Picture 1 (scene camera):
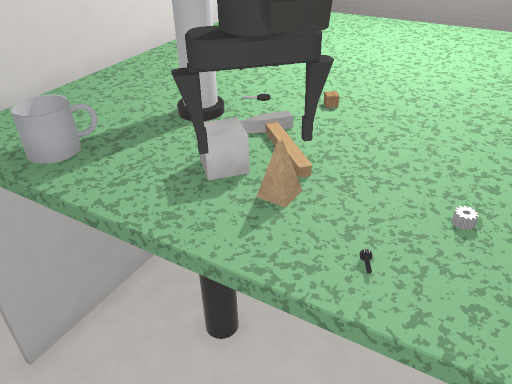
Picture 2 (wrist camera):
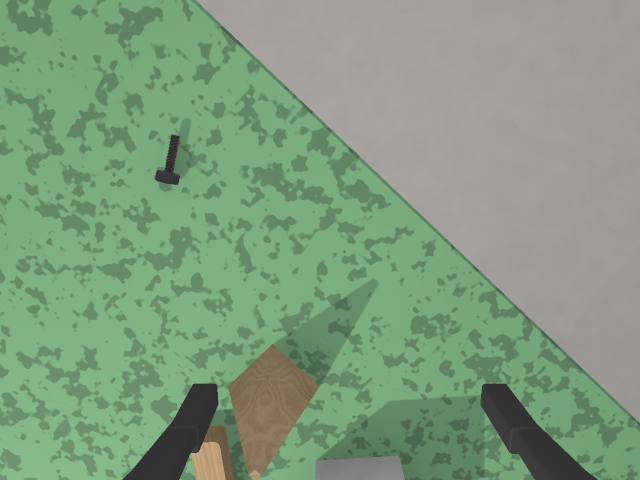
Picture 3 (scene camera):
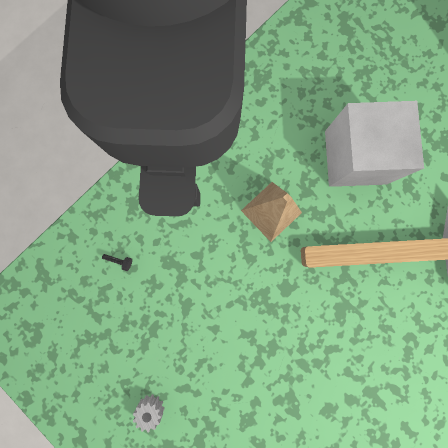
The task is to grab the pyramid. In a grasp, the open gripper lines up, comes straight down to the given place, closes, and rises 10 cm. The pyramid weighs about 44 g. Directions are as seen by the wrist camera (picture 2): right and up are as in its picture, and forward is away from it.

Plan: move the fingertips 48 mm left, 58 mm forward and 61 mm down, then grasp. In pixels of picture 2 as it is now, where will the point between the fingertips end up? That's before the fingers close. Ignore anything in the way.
(253, 467)

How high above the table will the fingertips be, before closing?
81 mm

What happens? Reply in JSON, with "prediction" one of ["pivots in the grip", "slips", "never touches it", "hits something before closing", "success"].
{"prediction": "success"}
